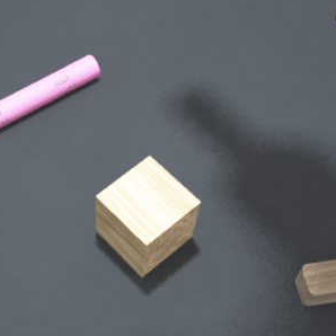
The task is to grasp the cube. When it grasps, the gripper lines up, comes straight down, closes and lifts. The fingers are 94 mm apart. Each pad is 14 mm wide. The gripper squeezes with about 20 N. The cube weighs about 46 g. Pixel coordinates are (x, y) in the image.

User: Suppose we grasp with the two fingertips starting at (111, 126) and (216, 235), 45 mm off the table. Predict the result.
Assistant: The fingers miss it, and close on air.
